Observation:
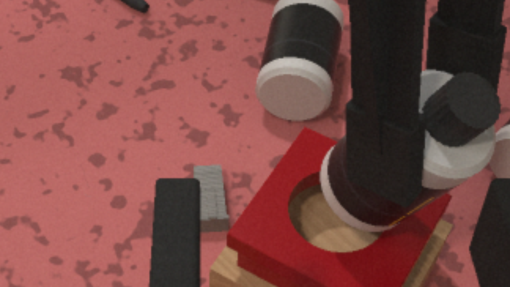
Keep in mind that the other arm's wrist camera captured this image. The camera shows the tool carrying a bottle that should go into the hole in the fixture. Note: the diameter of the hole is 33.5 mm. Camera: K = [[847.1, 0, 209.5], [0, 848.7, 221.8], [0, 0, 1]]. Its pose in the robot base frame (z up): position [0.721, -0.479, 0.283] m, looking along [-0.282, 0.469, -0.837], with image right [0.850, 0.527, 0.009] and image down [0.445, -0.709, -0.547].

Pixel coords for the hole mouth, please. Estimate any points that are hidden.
(337, 209)
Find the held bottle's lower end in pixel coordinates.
(363, 186)
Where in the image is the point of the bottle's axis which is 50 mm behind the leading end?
(448, 119)
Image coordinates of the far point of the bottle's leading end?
(374, 150)
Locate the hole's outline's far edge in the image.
(347, 171)
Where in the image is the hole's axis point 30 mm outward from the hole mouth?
(350, 154)
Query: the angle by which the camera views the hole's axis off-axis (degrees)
35°
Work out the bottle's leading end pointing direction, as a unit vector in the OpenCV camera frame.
[-0.29, 0.32, 0.90]
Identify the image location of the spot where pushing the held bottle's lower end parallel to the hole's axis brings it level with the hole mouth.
(356, 212)
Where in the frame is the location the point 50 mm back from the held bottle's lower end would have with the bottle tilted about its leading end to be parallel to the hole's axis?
(393, 78)
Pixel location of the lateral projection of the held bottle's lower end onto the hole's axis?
(343, 182)
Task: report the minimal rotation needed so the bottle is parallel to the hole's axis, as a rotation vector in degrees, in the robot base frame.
[-3, -21, 0]
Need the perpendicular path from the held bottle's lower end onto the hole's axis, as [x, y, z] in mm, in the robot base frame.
[-6.0, -2.2, 0.0]
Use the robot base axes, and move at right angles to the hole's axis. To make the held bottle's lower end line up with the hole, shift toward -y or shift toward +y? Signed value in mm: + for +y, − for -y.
-2
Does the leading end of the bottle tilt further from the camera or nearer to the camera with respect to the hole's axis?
further
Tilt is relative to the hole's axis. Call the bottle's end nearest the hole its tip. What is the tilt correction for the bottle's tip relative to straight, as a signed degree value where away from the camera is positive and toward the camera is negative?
-8°
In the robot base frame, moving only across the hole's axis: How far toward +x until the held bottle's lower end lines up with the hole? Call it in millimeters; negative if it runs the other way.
-6
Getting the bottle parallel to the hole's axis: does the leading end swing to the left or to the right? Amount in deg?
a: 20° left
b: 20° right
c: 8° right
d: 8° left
b
